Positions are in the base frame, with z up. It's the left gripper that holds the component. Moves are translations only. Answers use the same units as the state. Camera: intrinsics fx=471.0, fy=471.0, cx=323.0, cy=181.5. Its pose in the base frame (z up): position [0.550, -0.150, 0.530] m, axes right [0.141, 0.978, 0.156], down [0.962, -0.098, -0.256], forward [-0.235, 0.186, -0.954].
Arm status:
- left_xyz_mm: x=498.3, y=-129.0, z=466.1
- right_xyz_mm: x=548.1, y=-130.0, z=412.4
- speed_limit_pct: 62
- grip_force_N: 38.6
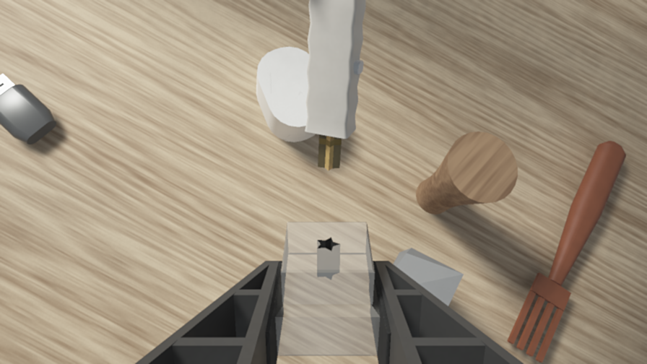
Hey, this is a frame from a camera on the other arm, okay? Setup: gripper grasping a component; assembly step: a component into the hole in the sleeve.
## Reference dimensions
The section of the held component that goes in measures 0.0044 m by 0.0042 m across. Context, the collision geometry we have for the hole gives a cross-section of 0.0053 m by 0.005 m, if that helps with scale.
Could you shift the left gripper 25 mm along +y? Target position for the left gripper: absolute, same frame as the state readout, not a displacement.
x=498.3, y=-104.0, z=466.1

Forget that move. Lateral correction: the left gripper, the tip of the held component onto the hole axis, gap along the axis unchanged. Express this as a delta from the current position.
x=0.7, y=-0.4, z=0.8
